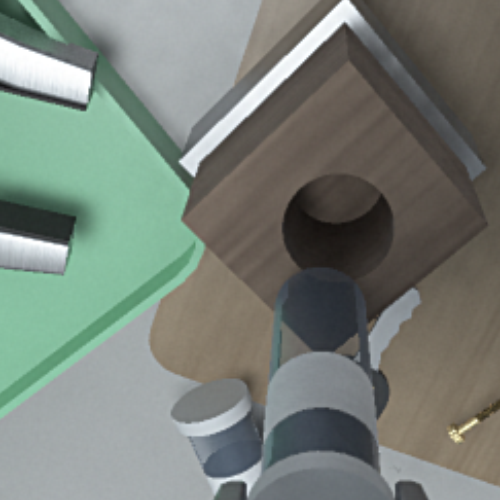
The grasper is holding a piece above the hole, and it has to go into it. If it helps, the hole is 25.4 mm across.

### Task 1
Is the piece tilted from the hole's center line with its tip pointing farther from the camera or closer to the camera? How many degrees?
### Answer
0 degrees
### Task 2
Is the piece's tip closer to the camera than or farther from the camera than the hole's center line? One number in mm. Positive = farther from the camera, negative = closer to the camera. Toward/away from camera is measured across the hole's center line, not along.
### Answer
+19.1
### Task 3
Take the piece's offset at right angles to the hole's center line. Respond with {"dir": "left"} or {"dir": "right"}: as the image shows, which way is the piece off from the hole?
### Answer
{"dir": "left"}
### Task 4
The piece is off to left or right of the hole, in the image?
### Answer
Left
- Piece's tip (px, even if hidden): (320,308)
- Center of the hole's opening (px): (338,229)
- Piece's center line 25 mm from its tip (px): (320,356)
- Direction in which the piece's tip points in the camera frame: [0.00, -0.56, 0.83]
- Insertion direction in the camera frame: [0.00, -0.56, 0.83]
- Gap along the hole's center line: 0.2 mm
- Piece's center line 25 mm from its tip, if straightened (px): (320,357)
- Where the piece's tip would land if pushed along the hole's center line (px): (320,308)
